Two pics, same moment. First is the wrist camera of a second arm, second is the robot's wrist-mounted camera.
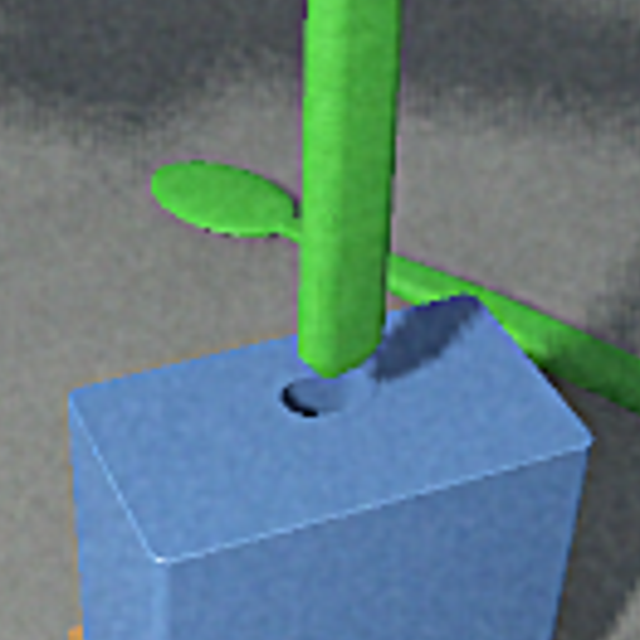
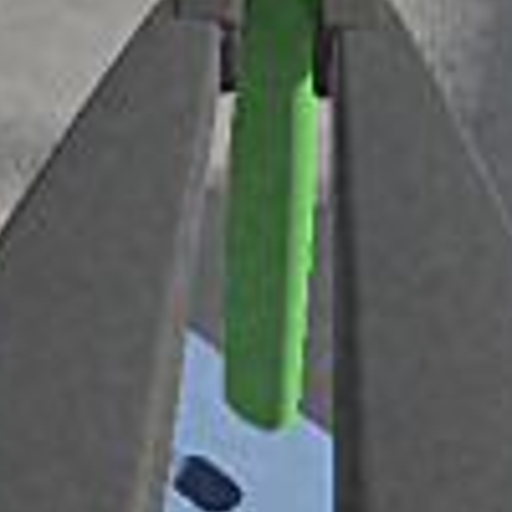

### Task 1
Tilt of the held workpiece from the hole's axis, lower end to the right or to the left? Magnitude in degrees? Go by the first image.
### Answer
0°
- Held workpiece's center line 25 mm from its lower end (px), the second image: [264, 317]
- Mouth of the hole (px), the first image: [330, 392]
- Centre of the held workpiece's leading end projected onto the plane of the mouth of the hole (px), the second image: [255, 468]
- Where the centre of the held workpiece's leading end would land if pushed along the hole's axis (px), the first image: [335, 435]
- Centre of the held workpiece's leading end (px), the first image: [339, 364]
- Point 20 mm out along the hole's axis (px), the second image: [205, 411]
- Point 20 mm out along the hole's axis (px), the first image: [335, 291]

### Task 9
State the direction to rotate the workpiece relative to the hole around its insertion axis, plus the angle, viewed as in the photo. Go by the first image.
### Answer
clockwise, 13°

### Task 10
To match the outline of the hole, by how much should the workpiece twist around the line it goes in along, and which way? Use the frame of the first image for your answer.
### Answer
Clockwise, 13°.
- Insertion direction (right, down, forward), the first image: [0.04, 0.73, 0.68]

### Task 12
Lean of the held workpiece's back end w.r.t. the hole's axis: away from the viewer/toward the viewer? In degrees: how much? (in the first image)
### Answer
1° away
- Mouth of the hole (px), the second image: [203, 483]
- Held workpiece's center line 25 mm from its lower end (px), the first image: [346, 225]

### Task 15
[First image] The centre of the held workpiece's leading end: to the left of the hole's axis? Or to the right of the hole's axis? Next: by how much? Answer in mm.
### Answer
1 mm right

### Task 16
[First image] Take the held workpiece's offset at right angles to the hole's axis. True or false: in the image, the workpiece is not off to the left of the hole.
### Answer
True
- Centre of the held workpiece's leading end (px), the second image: [258, 418]

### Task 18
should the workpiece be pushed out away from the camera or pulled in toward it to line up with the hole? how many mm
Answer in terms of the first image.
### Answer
pushed out away from the camera, 10 mm
